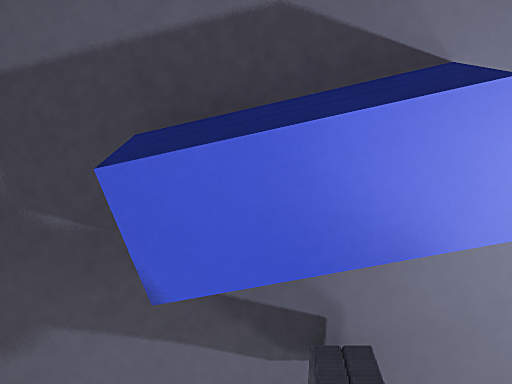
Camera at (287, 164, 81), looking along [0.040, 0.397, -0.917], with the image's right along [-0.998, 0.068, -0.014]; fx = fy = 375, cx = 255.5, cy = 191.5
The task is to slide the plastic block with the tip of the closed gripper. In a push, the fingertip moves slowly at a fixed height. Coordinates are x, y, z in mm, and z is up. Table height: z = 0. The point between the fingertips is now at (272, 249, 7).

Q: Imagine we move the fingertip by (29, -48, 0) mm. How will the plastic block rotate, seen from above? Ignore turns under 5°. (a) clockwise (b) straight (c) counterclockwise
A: a
